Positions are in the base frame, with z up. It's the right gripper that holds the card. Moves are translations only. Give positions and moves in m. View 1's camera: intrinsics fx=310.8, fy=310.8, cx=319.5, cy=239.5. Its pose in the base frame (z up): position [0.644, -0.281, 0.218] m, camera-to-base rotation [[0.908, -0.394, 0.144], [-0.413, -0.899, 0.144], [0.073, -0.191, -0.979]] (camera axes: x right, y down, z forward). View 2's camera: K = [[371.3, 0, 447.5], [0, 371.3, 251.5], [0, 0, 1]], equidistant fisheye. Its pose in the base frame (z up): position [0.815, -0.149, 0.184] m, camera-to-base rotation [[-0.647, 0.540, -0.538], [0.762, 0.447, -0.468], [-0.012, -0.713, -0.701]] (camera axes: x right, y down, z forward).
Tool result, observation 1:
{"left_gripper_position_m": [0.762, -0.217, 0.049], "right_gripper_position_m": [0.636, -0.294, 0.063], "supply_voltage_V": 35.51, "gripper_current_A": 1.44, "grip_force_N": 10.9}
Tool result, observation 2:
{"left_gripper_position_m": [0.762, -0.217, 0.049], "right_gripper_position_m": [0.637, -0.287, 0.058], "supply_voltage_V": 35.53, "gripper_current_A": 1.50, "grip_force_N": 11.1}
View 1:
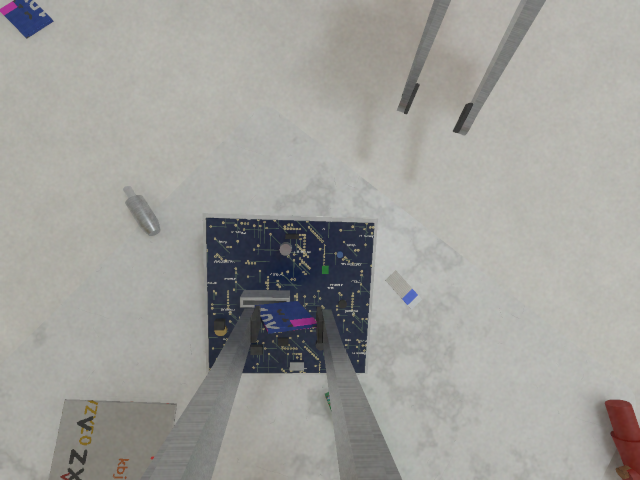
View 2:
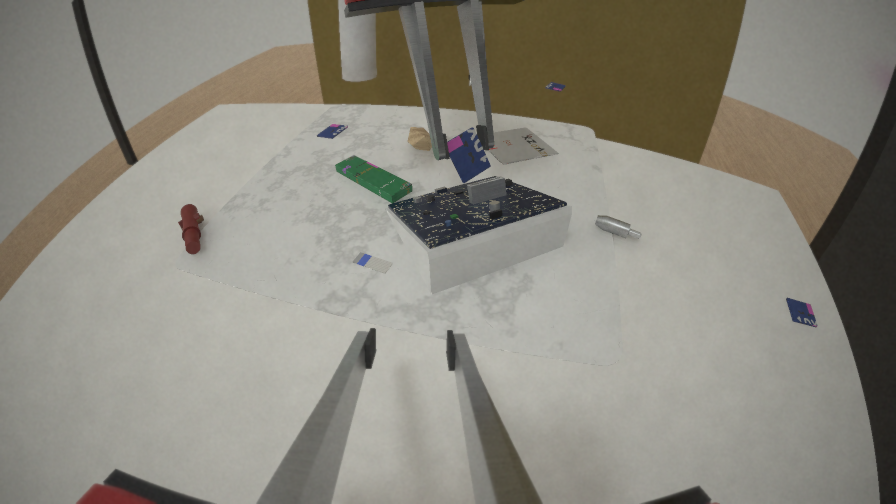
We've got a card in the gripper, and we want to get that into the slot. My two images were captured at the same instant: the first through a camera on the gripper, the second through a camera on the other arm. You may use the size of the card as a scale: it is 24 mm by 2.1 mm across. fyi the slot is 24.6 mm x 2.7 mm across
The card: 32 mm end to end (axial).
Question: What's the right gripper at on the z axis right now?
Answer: 0.058
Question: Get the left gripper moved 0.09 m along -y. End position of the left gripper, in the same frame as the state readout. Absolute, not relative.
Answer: [0.762, -0.307, 0.049]
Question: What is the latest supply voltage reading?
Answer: 35.53 V
